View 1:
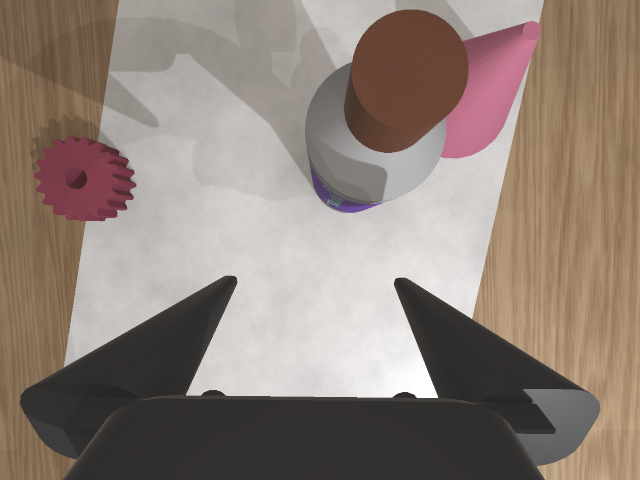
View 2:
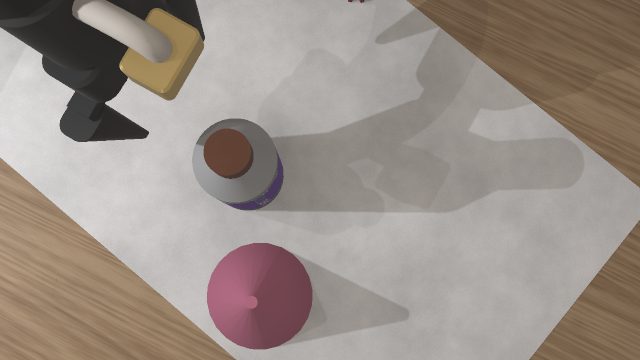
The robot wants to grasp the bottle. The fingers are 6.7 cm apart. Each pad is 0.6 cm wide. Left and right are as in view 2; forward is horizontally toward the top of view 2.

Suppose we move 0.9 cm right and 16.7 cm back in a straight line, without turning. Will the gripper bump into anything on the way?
Yes
